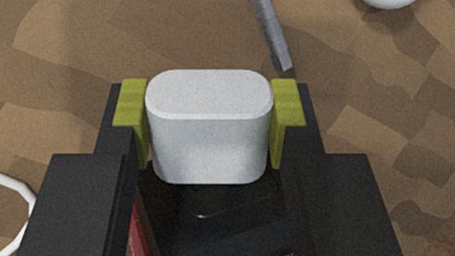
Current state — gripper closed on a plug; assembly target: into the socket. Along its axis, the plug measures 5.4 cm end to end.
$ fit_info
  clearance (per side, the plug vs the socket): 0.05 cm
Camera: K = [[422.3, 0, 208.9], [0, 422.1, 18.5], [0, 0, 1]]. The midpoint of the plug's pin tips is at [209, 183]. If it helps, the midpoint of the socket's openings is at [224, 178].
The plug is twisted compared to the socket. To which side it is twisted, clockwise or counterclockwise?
Clockwise
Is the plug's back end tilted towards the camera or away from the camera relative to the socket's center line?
towards
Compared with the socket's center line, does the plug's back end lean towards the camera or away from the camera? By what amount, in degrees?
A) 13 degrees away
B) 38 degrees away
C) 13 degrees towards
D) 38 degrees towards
C
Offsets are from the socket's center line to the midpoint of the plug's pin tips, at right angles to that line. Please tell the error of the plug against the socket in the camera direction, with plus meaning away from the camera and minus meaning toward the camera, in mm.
-4 mm
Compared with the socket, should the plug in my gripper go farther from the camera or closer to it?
It should go farther from the camera.
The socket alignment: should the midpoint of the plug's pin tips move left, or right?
right
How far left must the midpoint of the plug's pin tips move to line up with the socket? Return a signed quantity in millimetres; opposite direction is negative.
-6
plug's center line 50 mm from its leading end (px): [209, 98]
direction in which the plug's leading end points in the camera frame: [0.00, 0.82, 0.57]
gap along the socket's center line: 2 mm
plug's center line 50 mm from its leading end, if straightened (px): [210, 79]
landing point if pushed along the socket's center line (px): [209, 186]
